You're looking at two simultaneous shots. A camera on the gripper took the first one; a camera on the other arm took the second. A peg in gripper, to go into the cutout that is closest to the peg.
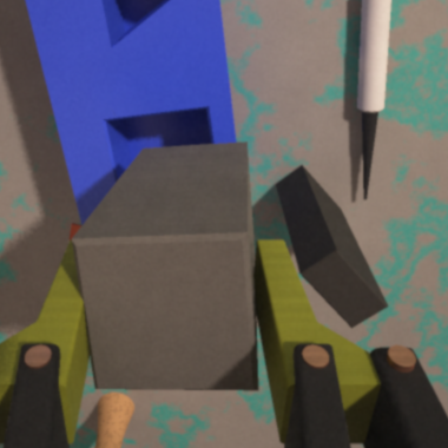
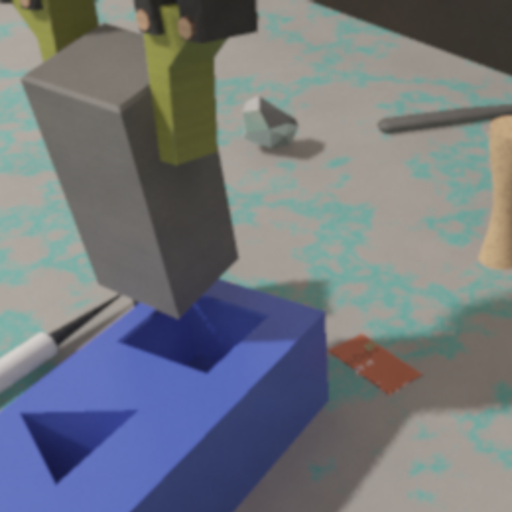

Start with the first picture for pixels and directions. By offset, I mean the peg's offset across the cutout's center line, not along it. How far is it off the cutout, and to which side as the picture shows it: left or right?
14 mm to the right

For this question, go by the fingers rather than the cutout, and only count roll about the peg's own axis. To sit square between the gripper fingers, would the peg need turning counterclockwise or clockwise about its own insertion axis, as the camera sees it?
Clockwise

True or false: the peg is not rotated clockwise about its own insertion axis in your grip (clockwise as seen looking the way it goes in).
True

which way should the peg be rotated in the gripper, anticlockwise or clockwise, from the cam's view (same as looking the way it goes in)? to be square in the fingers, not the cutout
clockwise

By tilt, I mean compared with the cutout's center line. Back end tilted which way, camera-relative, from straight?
Toward the camera.

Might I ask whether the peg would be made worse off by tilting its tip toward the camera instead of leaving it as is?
No

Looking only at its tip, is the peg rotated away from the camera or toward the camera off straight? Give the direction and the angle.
Away from the camera, 8°

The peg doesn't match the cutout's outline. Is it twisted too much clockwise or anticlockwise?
clockwise

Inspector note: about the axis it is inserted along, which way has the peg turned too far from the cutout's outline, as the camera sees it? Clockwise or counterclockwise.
clockwise

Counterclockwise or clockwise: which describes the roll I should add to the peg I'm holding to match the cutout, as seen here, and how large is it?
Counterclockwise, 2°.

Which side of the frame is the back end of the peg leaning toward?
Left

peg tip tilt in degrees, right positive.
5

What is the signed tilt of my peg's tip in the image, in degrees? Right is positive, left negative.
5°

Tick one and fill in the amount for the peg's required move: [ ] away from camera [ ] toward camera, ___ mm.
Toward camera, 3 mm
